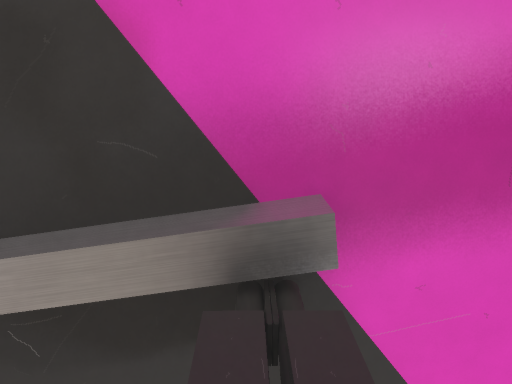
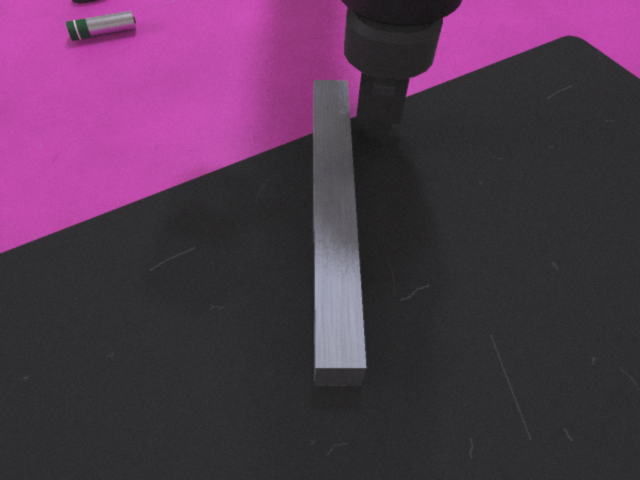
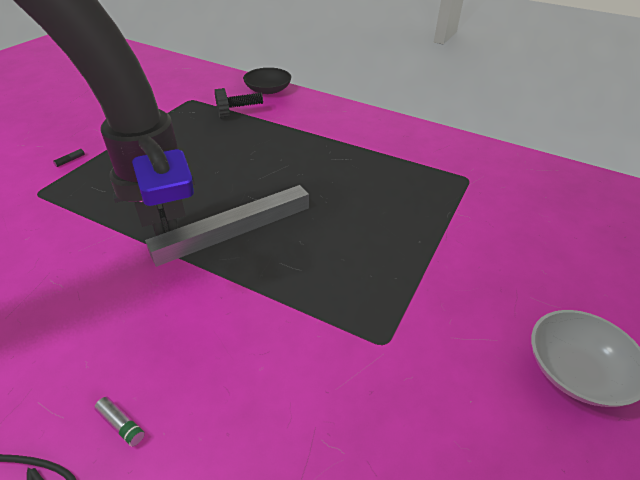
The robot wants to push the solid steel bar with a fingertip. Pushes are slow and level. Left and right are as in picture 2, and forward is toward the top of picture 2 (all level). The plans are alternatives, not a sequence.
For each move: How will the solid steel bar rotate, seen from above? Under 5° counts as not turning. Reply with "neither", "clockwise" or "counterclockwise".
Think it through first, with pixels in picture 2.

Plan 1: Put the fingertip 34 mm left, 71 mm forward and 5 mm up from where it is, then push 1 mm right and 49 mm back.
Center of mass: (333, 208)
Path: (326, 53) to (327, 97)
Looking along the push, its line passes 2 mm right of the center of mass.
That leaves almost no lever to turn it.
Answer: neither

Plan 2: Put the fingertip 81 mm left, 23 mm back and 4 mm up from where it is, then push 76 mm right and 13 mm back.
Center of mass: (333, 208)
Path: (254, 143) to (372, 160)
Looking along the push, its line passes 41 mm left of the center of mass.
Pushing on the left turns it clockwise.
Answer: clockwise

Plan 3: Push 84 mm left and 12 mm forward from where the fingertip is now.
Center of mass: (333, 208)
Path: (376, 125) to (254, 111)
Looking along the push, its line passes 77 mm right of the center of mass.
Pushing on the right turns it counterclockwise.
Answer: counterclockwise

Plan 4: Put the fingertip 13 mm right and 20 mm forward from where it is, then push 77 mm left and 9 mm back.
Center of mass: (333, 208)
Path: (393, 107) to (282, 113)
Looking along the push, its line passes 88 mm right of the center of mass.
Pushing on the right turns it counterclockwise.
Answer: counterclockwise

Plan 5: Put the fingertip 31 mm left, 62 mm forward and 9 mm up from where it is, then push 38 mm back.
Center of mass: (333, 208)
Path: (329, 57) to (330, 90)
The line of the push goes through the center of mass.
That leaves almost no lever to turn it.
Answer: neither
